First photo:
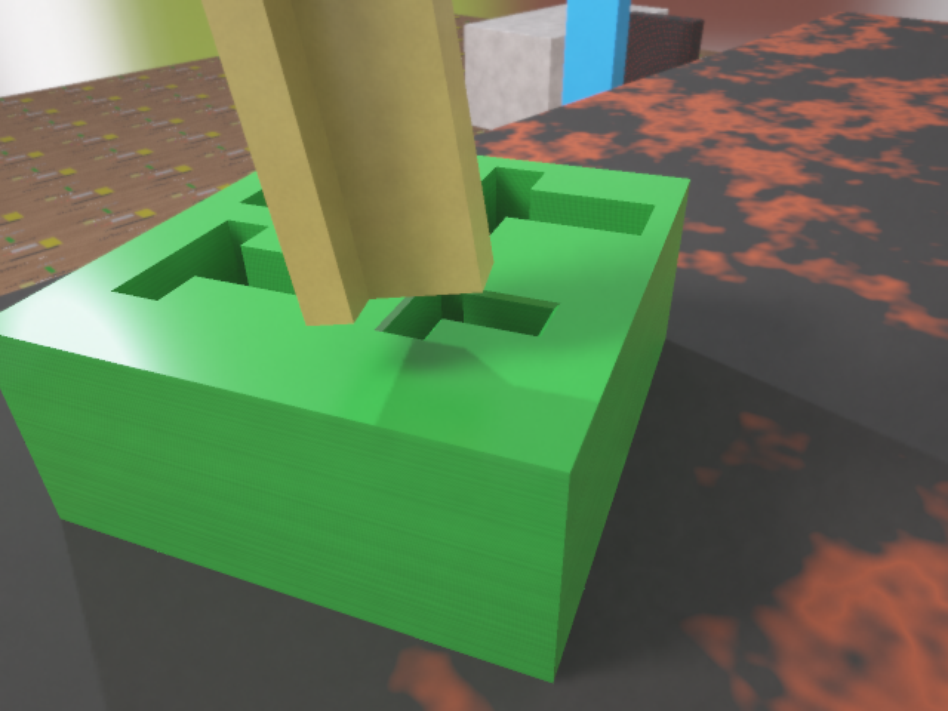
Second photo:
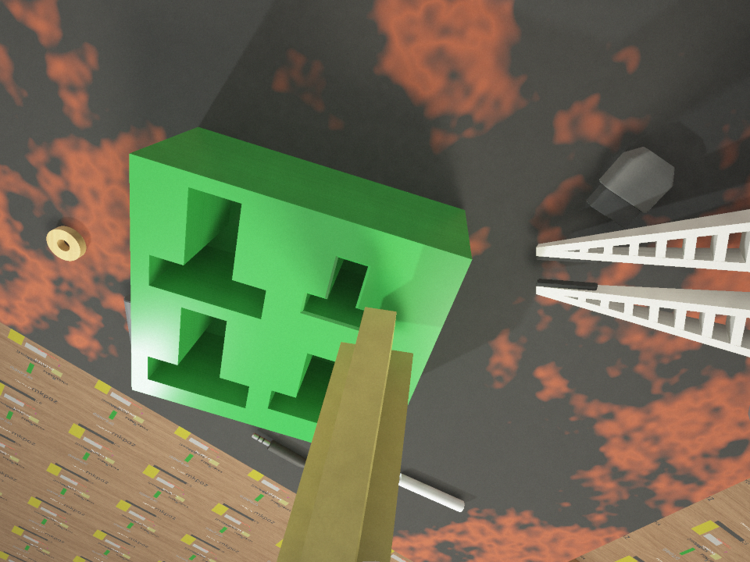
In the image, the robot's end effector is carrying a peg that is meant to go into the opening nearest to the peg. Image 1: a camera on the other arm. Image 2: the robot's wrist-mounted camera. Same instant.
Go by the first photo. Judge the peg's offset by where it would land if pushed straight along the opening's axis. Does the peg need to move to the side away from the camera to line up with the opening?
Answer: Yes

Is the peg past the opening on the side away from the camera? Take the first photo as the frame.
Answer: No

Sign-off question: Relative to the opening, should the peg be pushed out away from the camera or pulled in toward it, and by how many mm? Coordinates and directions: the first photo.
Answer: Out away from the camera, 13.9 mm

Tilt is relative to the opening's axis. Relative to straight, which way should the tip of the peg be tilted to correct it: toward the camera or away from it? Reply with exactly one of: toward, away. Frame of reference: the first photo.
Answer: away

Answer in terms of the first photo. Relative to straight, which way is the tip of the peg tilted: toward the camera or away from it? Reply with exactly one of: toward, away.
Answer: toward

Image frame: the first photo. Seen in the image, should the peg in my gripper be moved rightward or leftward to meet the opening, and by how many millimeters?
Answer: Rightward, 12.8 mm

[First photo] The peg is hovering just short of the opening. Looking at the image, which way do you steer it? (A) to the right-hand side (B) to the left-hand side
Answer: A

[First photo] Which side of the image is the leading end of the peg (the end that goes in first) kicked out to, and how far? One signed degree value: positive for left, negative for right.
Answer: -8°

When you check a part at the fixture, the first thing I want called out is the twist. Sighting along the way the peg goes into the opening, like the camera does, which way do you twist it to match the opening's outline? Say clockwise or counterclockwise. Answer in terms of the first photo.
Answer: clockwise

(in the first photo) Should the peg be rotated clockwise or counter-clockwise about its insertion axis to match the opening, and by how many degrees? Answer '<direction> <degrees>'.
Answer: clockwise 11
